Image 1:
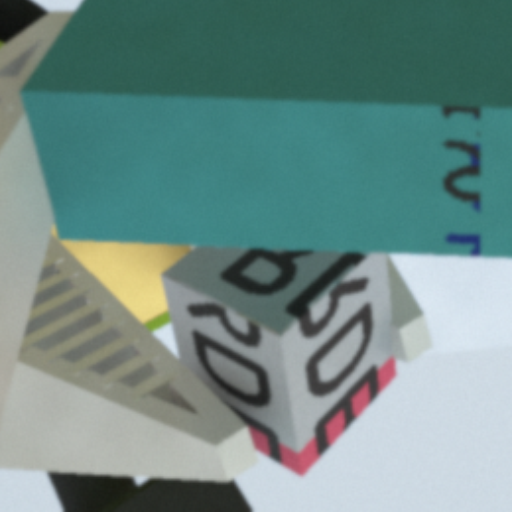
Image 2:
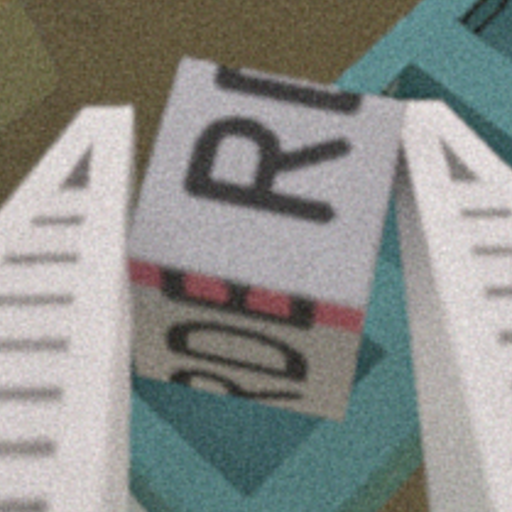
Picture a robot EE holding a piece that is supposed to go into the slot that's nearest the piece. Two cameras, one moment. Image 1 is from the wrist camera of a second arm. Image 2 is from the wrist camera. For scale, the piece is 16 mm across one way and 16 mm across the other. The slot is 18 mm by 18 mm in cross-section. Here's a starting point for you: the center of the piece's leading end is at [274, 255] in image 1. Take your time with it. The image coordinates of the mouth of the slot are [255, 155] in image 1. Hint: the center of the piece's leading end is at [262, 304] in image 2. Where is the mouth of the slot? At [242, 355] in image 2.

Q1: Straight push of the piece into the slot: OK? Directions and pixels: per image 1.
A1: Not yet. Twist the piece 30 deg clockwise, as seen from its rear end. Move the piece 2 mm towards the camera. Then slide it straight in.
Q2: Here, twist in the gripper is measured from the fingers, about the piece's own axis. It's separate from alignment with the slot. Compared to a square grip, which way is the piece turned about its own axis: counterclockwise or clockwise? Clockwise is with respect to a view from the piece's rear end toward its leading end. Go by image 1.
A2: Clockwise
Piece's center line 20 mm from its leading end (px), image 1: [295, 392]
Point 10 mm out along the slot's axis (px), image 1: [266, 236]
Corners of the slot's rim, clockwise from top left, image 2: [97, 358], [238, 225], [388, 352], [247, 500]
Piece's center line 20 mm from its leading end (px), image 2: [268, 178]
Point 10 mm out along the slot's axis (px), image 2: [244, 310]
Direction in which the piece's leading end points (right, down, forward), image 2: [0.02, 0.53, 0.85]
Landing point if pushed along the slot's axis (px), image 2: [258, 370]
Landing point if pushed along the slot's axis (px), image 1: [259, 143]
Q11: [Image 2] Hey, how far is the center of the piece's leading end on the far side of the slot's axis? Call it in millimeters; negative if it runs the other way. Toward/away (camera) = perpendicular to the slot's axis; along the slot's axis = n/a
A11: -1
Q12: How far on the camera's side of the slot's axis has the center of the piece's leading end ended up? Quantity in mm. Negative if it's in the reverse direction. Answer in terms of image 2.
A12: 1
